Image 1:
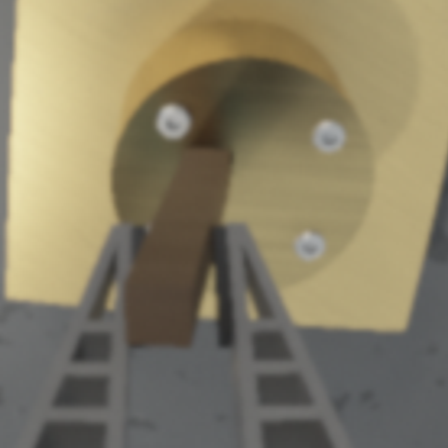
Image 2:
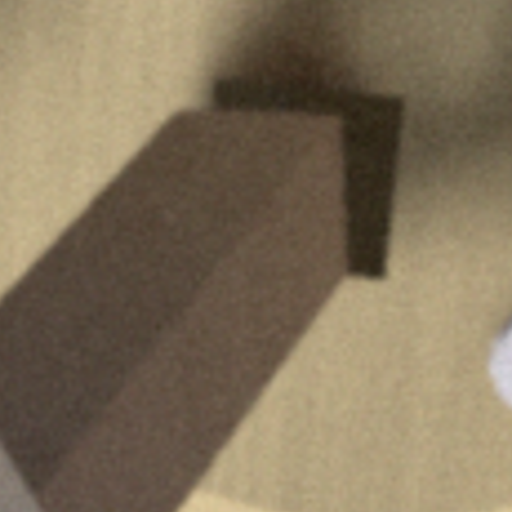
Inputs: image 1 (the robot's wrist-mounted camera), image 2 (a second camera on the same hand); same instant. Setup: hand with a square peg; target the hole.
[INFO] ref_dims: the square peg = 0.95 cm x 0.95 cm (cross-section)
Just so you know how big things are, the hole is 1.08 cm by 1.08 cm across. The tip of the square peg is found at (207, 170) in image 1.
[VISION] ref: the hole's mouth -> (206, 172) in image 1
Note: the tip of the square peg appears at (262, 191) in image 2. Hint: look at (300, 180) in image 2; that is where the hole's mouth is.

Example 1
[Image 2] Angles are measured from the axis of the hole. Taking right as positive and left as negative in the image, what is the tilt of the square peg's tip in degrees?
7.7°
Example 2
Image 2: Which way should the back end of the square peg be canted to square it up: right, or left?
It should be canted right.
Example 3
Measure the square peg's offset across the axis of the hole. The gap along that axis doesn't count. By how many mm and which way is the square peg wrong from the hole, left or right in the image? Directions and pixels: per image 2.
1.7 mm left
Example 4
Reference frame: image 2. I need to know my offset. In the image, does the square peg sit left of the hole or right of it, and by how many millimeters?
Left of it, 1.7 mm
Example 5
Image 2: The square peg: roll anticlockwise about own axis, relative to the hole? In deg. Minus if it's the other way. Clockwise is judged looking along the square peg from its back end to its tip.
6.0
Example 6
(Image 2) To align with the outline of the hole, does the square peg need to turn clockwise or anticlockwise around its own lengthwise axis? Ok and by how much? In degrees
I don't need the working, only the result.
6.0 degrees clockwise
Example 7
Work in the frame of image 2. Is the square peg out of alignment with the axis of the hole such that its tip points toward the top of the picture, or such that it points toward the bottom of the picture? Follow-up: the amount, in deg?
7.5 degrees up
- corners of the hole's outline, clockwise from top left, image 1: (184, 147), (234, 151), (228, 196), (179, 191)
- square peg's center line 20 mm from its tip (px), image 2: (132, 351)
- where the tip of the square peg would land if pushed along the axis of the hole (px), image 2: (271, 178)
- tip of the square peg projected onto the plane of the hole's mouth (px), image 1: (207, 165)
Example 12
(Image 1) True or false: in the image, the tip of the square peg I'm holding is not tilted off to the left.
True
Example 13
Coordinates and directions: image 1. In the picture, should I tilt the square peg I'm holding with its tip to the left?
Yes
